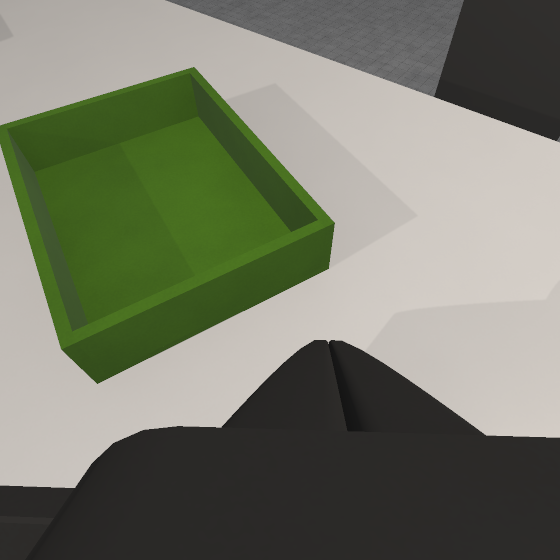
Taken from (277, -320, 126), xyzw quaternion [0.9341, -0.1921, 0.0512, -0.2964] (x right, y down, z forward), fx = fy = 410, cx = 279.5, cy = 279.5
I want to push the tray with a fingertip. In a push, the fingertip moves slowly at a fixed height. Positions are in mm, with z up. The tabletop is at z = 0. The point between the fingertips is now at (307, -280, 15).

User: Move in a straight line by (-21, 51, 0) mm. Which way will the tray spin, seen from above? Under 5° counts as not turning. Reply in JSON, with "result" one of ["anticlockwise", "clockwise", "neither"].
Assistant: {"result": "neither"}

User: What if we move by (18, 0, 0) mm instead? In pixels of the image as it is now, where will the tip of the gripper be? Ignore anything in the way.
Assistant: (380, 338)

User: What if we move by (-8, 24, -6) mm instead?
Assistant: (271, 316)

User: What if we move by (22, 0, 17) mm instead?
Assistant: (405, 303)

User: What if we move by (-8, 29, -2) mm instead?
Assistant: (266, 295)

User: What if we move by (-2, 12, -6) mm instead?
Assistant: (304, 338)
